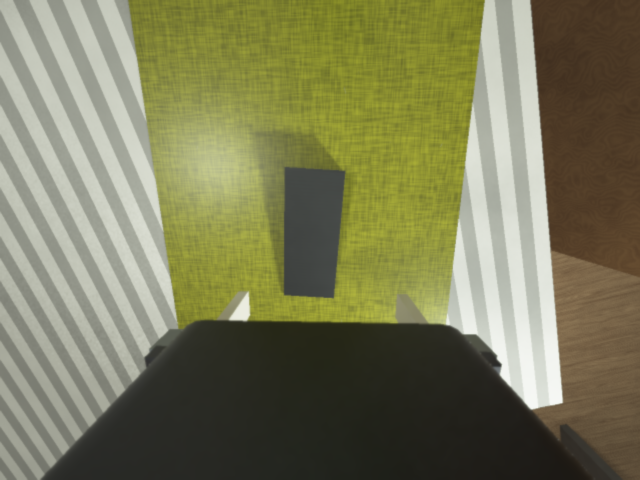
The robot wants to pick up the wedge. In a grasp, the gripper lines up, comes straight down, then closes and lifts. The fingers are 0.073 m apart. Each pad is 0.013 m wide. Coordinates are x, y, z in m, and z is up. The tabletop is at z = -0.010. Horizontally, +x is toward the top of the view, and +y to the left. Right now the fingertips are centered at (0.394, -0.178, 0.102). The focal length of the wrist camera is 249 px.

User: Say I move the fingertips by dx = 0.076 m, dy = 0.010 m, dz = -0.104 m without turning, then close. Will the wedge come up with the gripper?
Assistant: No.
